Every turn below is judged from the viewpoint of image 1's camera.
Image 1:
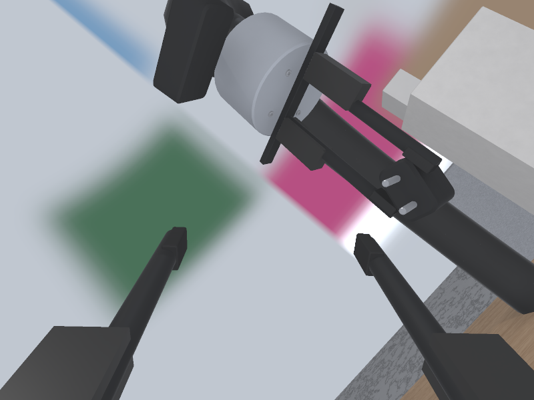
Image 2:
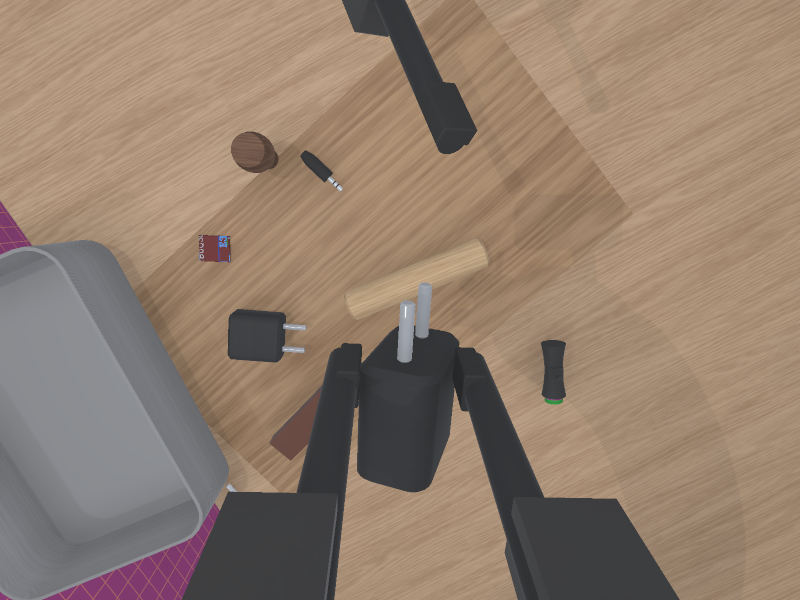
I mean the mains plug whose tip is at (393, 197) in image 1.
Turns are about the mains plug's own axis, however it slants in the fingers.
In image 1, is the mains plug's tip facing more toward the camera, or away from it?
Toward

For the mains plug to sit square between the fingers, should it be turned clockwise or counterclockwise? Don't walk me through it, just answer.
Counterclockwise
